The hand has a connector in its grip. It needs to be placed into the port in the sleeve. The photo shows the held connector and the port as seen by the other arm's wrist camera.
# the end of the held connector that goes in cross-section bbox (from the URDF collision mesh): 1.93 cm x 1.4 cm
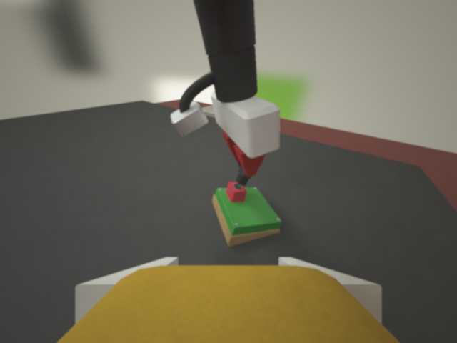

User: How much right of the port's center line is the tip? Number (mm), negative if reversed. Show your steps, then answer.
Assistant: Tip at (239, 182), port at (237, 186)
Gap along the axis ≈ 8.9 mm
Pushed straight in, it lands at (238, 186)
Its miss has a component of 0.8 px right
Scale that way ≈ 0.52 px/mm
Offset = 0.8 / 0.52 = 1.5 mm
Final answer: +1.5

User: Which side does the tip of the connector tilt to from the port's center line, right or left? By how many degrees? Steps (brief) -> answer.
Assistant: Tip at (239, 182)
10 mm back along its center line: (242, 178)
If it were straight, that would be at (241, 178)
The difference has a component of 0.9 px right
At about 0.53 px/mm, that's 0.9 / 0.53 = 1.7 mm
Its back end leans asin(1.7 / 10) = 10° that way, so its tip points left
Final answer: Left, 10°

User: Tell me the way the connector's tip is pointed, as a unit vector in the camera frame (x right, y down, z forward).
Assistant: [-0.43, 0.85, 0.30]

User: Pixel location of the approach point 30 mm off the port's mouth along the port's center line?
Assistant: (242, 173)

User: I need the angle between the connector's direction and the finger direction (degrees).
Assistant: 39°
